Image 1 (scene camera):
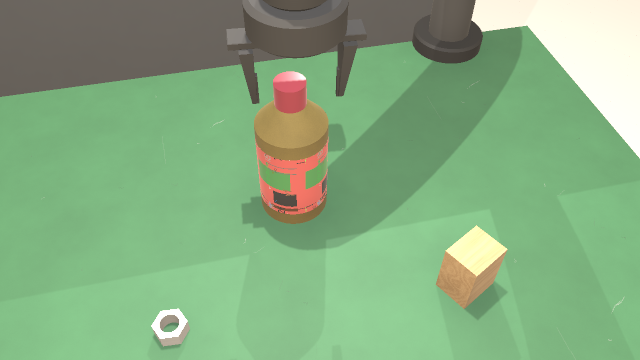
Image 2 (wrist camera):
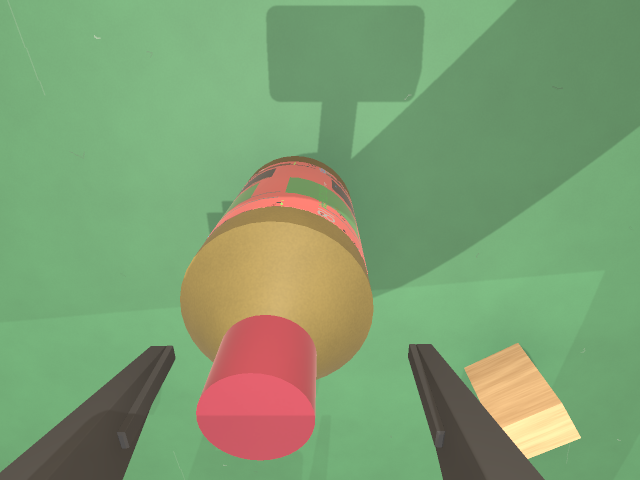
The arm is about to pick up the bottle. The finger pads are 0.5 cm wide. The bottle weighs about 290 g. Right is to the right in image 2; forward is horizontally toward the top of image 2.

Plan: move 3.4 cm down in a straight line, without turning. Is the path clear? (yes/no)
no
